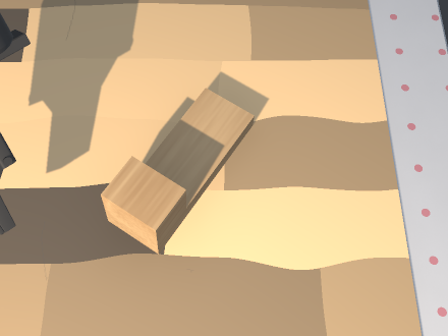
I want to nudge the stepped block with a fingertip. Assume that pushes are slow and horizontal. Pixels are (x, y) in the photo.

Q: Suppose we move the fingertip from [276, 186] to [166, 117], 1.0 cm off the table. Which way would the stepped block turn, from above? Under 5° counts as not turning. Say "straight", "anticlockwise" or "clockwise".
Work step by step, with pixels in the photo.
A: In the photo, it goes mostly left.
The center of mass is at [170, 178].
The push's line passes above the center of mass.
Pushing left, above the center of mass, turns it counterclockwise.
Answer: anticlockwise
